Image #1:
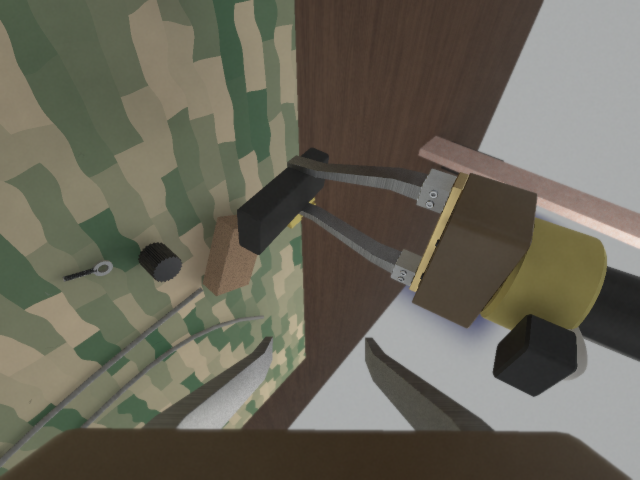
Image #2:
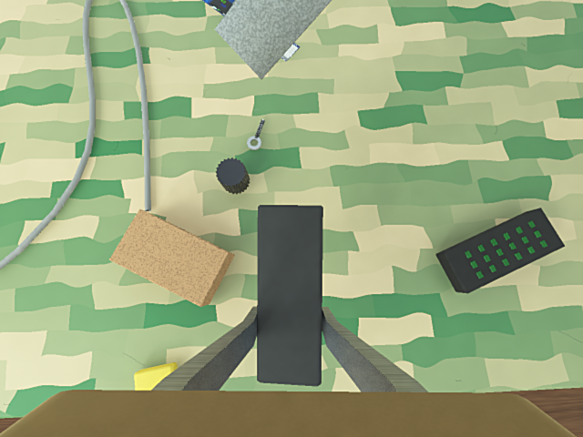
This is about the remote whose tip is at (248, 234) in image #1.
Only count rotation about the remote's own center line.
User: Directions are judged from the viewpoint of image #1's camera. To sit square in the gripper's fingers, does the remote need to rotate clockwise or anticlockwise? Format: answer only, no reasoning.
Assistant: Anticlockwise

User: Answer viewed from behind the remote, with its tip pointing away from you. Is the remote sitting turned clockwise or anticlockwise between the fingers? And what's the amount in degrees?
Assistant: 6 degrees anticlockwise

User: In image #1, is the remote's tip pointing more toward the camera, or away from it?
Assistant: Toward

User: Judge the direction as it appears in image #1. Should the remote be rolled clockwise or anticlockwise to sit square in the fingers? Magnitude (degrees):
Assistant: 6 degrees anticlockwise

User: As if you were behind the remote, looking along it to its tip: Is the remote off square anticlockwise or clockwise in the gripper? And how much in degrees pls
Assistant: 6 degrees anticlockwise
